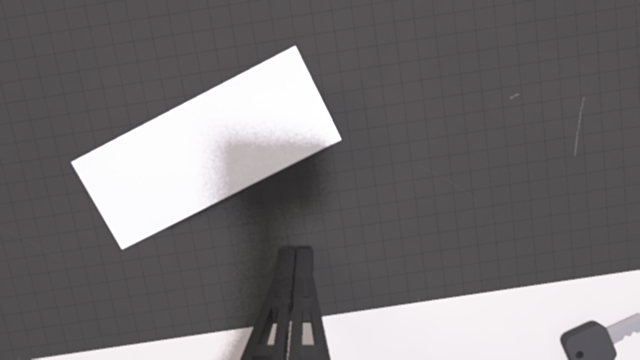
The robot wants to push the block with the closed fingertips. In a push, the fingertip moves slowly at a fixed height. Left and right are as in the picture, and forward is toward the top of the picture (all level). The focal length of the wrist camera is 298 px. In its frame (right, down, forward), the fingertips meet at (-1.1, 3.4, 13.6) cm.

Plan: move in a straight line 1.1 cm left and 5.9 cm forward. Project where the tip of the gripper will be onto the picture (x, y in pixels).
(270, 124)

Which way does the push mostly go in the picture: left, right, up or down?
up

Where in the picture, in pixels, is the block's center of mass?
(229, 150)

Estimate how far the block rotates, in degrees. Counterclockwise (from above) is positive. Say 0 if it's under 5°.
32

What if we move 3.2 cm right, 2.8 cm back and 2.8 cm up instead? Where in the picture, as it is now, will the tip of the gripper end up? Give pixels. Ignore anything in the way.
(376, 352)

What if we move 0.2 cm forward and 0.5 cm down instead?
(297, 247)
